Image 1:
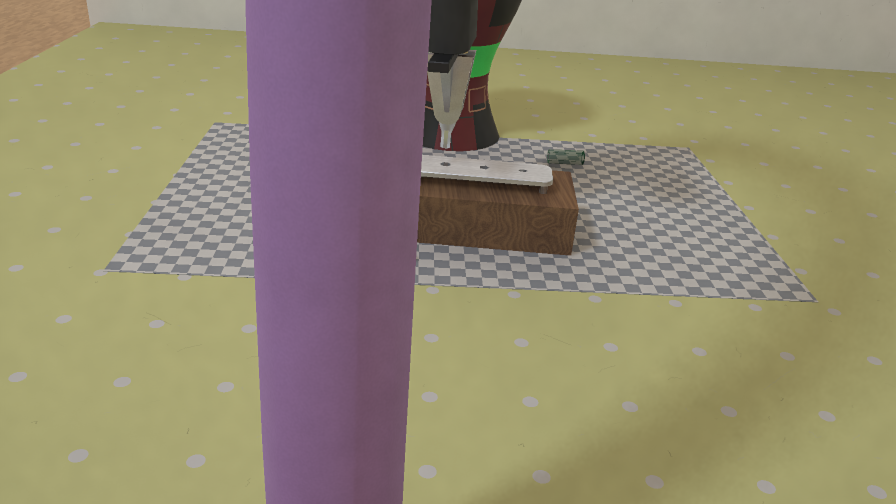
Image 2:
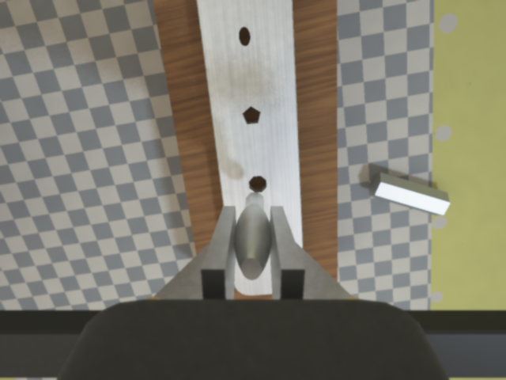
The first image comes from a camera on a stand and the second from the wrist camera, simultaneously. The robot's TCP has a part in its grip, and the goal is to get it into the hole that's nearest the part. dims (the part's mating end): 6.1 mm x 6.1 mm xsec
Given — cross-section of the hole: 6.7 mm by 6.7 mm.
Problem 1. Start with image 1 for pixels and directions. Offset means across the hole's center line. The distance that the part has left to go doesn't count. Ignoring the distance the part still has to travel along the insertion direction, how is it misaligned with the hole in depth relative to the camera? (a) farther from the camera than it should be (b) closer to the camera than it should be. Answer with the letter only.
a
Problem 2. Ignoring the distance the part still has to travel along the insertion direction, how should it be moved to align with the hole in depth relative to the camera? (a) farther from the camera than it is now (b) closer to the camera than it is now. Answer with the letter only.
b
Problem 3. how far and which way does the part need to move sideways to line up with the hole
1.1 mm right
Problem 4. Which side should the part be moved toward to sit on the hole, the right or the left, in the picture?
right
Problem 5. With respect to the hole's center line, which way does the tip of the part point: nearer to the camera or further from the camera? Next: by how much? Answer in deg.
nearer, 1°
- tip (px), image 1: (445, 146)
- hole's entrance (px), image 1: (445, 164)
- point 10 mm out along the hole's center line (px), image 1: (446, 149)
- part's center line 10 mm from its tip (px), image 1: (446, 132)
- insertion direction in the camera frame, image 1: [-0.06, 0.87, 0.48]
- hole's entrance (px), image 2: (257, 184)
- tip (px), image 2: (255, 200)
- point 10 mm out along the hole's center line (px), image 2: (258, 194)
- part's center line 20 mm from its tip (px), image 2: (253, 226)
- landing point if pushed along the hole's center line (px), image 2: (254, 187)
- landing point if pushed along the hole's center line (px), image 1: (444, 163)
